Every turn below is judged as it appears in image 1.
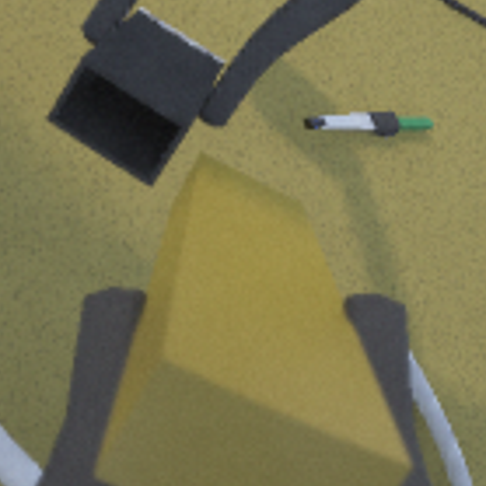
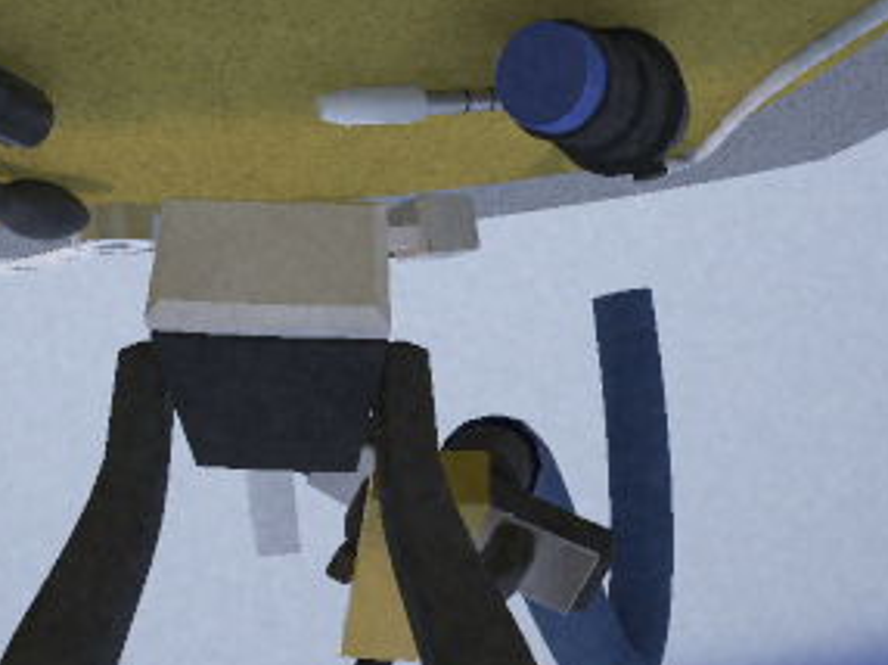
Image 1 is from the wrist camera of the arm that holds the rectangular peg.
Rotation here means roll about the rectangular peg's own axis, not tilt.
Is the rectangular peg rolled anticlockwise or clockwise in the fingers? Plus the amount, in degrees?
Clockwise, 26°
